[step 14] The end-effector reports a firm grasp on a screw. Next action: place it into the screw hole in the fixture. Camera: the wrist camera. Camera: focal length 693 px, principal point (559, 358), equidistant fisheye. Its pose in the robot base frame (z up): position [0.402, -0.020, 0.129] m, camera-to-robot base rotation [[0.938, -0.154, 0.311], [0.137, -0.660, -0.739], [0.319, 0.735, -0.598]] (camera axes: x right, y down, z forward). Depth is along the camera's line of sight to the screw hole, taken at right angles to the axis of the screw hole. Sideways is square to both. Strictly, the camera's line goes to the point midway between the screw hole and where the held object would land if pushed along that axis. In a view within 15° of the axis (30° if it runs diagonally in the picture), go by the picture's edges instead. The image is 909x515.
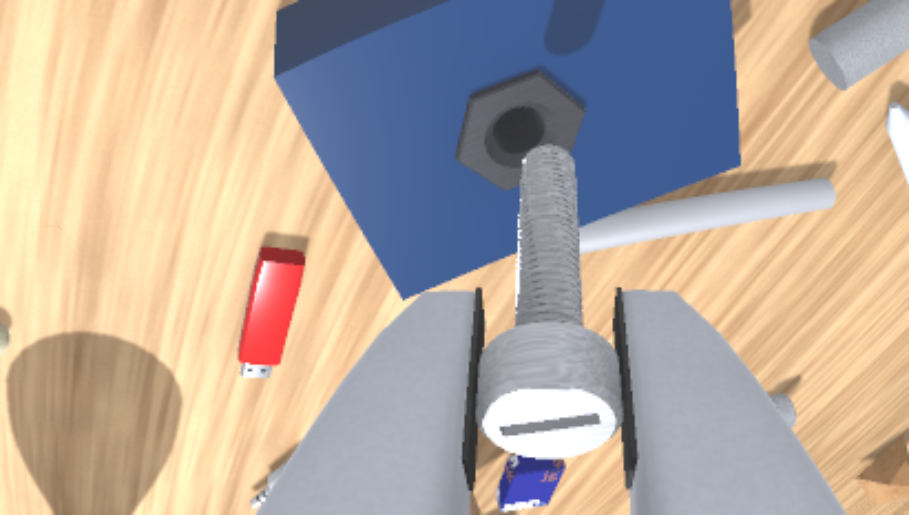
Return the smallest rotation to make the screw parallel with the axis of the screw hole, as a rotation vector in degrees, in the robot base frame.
[-3, 18, 0]

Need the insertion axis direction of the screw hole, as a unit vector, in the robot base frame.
[0.00, 0.00, -1.00]

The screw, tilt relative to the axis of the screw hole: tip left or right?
right

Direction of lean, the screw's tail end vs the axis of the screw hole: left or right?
left

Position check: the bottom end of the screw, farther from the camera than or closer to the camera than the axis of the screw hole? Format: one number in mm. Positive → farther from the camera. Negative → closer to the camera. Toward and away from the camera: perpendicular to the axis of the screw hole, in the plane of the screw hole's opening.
-5

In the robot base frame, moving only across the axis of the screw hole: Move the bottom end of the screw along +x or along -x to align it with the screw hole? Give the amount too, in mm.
+x, 1 mm

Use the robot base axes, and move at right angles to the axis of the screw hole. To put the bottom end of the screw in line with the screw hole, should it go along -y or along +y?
-y

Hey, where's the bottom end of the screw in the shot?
(548, 165)

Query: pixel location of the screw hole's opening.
(522, 135)

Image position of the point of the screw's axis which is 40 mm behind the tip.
(549, 385)

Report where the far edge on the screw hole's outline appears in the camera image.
(533, 154)

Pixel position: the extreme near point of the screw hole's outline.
(510, 115)

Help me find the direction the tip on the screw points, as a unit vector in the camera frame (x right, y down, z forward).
[-0.01, -0.78, 0.63]

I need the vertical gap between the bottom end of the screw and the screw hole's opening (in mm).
16 mm

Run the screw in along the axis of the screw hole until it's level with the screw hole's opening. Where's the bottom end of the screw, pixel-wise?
(517, 113)
